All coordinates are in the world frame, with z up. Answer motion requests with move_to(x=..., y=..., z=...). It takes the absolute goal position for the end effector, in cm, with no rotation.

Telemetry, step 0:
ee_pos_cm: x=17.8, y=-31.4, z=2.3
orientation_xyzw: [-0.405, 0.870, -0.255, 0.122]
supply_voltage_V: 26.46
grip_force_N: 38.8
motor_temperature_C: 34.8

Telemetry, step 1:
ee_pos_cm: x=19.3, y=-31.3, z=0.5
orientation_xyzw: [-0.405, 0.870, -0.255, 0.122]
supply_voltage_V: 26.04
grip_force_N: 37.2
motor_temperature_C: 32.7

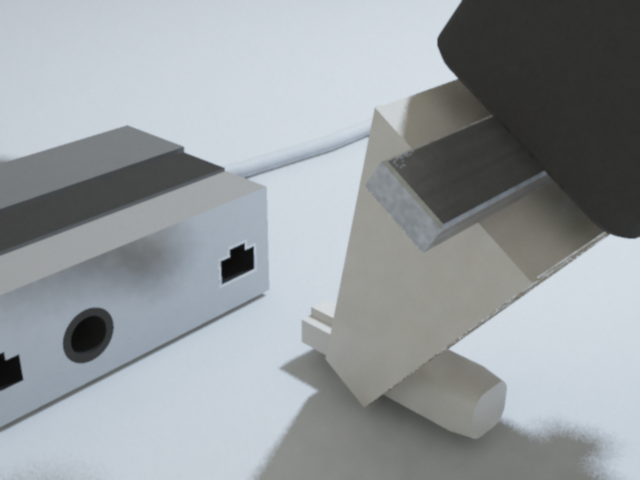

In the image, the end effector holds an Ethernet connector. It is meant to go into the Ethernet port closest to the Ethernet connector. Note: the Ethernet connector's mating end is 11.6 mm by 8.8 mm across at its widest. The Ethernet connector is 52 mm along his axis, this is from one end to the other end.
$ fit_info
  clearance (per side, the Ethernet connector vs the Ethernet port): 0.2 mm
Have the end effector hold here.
move_to(x=19.3, y=-31.3, z=0.5)
